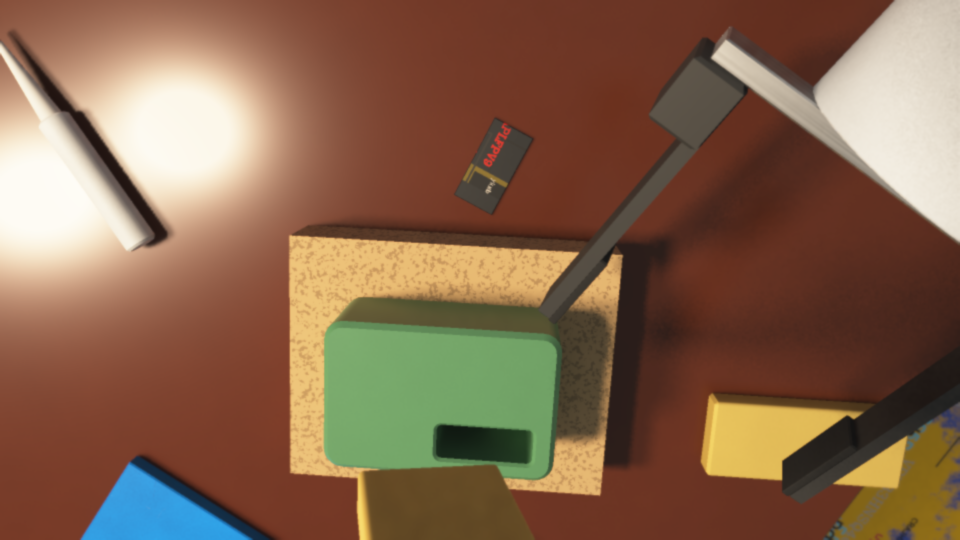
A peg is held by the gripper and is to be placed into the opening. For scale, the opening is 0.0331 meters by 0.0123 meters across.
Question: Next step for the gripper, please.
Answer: Swing the peg's rear end 14 deg to the left and 4 deg away from the viewer, pivoting on its tip. Move the peg 13.2 mm to the right and 25.5 mm away from the viewer. Then push it straight in.
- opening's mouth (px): (484, 445)
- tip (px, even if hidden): (428, 488)
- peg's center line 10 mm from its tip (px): (434, 509)
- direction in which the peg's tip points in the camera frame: [-0.20, -0.19, 0.96]
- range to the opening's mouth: 26.0 cm
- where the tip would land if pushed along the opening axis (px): (457, 369)
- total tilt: 15 deg
